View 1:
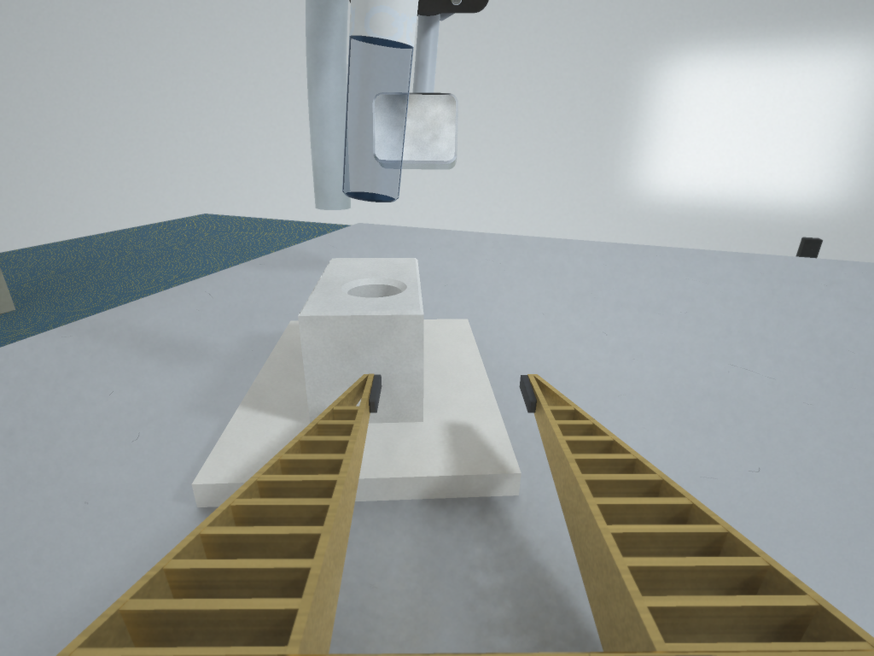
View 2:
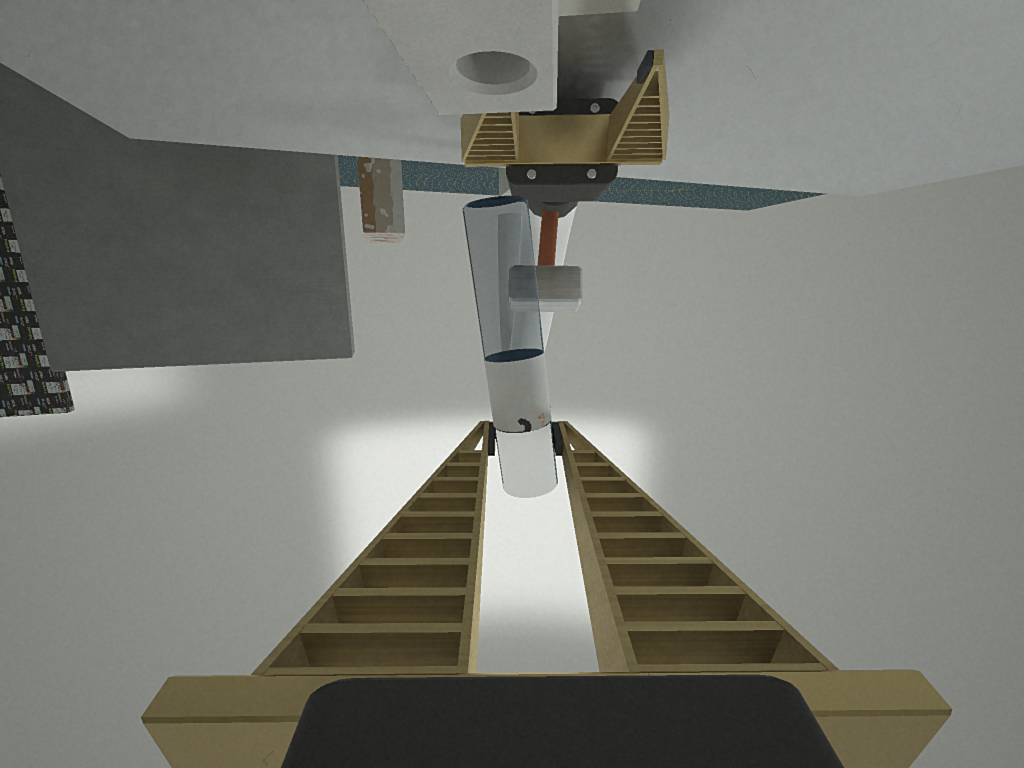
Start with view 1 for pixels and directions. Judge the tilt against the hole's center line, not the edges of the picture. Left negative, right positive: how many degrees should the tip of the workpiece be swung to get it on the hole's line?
7°
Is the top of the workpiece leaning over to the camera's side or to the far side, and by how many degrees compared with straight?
To the camera's side, 3 degrees.
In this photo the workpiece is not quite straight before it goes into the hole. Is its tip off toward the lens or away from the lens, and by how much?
Away from the lens, 3°
